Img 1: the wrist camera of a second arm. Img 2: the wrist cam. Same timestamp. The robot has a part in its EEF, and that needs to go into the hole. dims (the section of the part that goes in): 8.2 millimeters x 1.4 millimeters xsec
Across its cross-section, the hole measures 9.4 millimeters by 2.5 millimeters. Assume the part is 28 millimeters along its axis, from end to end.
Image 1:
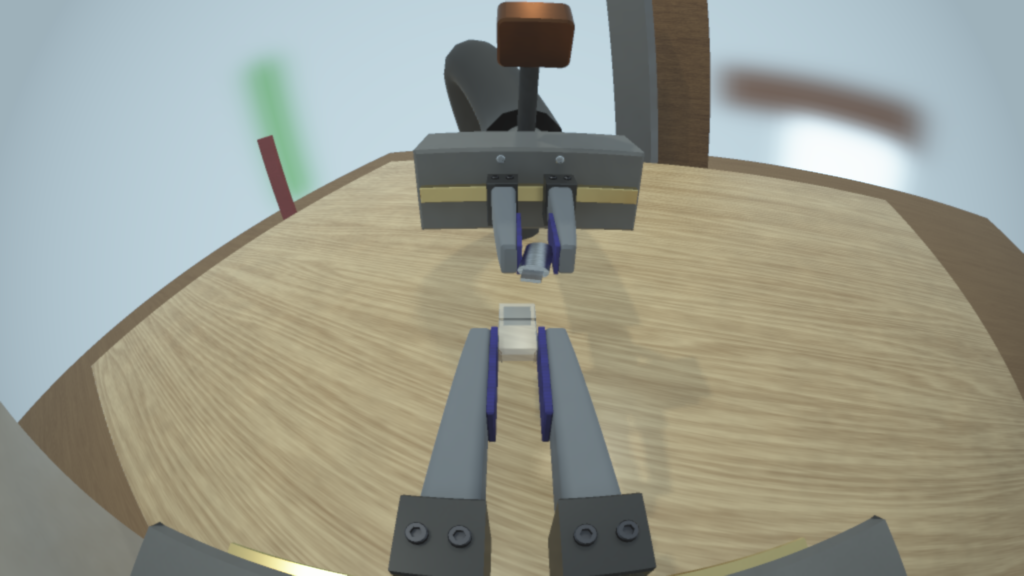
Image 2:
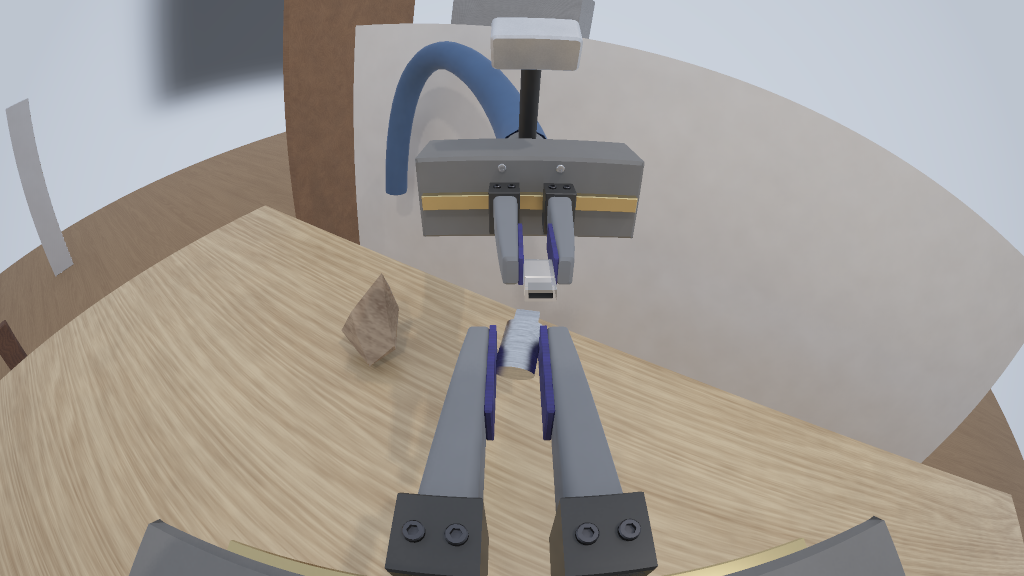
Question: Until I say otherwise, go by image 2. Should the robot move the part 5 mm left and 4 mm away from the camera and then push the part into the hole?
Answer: No. That move goes the wrong way. Swing the part's back end 11° right, pivoting on its tip. Shift the part 5 mm right and 4 mm away from the camera. Then push it straight in.
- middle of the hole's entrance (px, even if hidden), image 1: (517, 309)
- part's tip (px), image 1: (530, 280)
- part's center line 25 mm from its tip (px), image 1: (538, 251)
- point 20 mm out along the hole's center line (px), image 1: (516, 278)
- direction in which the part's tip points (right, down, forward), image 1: [-0.18, 0.52, -0.83]
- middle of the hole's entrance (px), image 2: (540, 295)
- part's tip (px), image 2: (528, 311)
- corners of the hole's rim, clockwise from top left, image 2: (528, 293), (553, 293), (552, 298), (528, 298)
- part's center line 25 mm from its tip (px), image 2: (515, 365)
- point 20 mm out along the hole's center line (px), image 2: (544, 330)
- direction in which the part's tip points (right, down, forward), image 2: [0.19, -0.60, 0.78]
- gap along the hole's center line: 14 mm
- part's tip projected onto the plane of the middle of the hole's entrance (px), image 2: (527, 289)
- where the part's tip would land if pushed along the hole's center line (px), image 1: (532, 302)
